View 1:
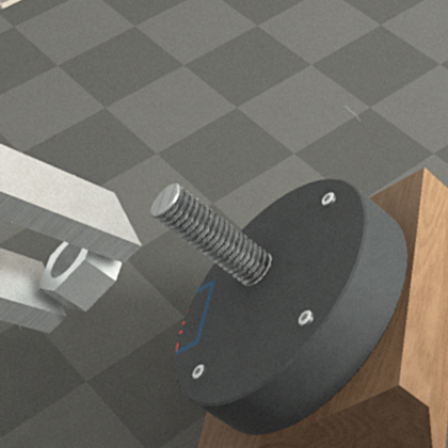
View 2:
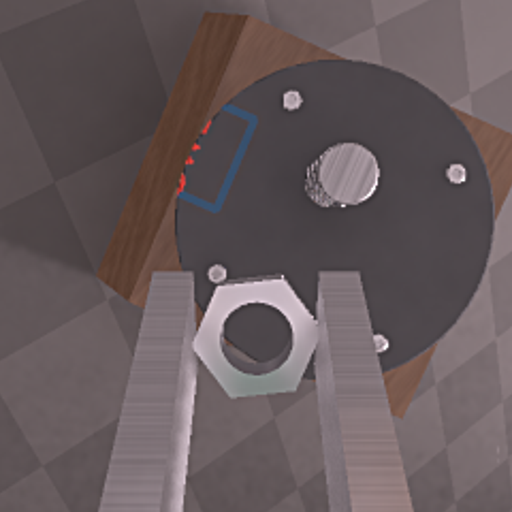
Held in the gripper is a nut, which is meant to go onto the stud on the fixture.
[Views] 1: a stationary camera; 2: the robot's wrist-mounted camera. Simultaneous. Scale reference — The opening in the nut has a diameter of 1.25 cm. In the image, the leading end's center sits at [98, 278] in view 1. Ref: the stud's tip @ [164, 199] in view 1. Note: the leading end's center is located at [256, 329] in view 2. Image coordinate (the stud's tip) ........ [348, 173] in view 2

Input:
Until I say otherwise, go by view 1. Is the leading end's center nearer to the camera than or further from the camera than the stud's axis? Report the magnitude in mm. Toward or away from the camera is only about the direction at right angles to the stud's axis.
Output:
19.2 mm nearer

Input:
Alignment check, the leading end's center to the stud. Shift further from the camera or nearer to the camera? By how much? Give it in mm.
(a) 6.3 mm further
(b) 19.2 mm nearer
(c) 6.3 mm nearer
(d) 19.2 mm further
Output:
d

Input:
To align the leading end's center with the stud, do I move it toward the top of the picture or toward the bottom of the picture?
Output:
Up

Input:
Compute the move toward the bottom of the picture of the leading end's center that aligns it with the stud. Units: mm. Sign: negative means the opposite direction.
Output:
-27.2

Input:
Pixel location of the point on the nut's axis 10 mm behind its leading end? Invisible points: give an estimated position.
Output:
[67, 257]

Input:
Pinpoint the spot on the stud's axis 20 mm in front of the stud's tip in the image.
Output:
[108, 157]

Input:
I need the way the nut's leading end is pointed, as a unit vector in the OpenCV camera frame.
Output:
[0.63, 0.58, 0.52]

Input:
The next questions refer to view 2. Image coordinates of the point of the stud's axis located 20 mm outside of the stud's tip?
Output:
[363, 167]

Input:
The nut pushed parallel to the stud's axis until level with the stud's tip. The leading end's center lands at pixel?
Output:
[256, 322]

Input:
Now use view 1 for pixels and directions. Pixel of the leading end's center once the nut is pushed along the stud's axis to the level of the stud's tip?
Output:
[123, 295]

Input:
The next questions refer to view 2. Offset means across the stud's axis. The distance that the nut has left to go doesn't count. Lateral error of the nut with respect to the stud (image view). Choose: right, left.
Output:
Left

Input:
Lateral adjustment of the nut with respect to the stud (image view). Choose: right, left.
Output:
Right
